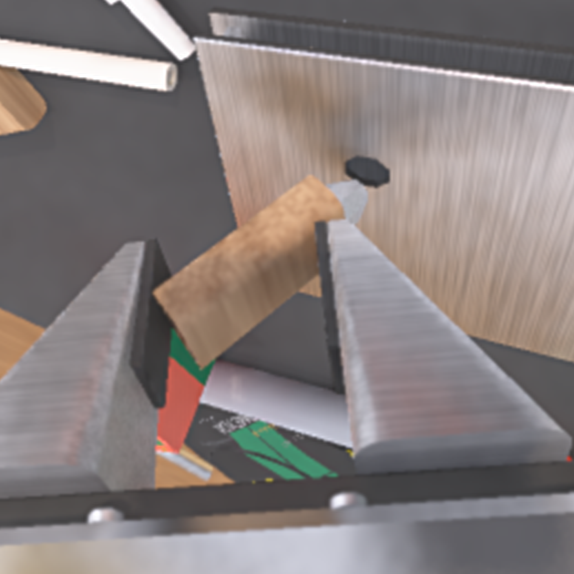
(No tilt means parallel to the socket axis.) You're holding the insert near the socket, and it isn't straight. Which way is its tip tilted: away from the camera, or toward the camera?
toward
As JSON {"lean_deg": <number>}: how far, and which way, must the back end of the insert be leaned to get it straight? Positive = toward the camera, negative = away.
{"lean_deg": 12}
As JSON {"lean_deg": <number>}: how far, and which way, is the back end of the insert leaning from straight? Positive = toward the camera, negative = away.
{"lean_deg": -12}
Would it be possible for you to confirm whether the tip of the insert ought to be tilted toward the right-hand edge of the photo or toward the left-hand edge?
It ought to be tilted toward the left-hand edge.
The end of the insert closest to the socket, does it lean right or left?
It leans right.
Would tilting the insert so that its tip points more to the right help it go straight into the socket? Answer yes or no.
no
